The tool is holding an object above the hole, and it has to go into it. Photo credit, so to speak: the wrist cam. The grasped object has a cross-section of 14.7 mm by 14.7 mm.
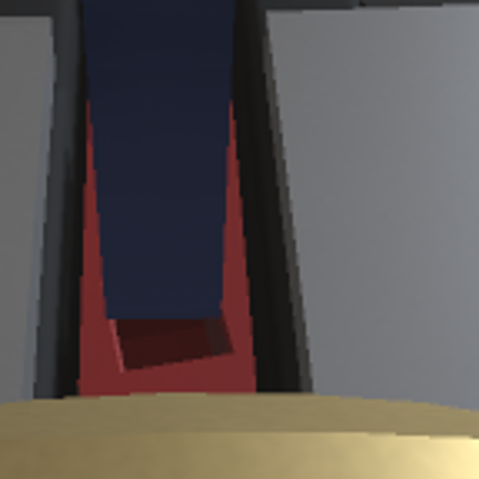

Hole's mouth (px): (166, 318)
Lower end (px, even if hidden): (162, 275)
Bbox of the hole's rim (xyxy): [107, 269, 229, 368]
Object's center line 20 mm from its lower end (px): (160, 179)
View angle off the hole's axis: 34°
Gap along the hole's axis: 17.8 mm
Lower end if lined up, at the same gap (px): (165, 245)
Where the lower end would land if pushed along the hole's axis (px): (163, 347)
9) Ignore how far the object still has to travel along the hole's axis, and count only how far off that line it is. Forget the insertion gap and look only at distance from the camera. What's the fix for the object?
Move it away from the camera.
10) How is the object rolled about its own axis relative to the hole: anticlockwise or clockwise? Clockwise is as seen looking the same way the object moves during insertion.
Clockwise
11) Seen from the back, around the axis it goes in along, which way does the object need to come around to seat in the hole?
Counterclockwise
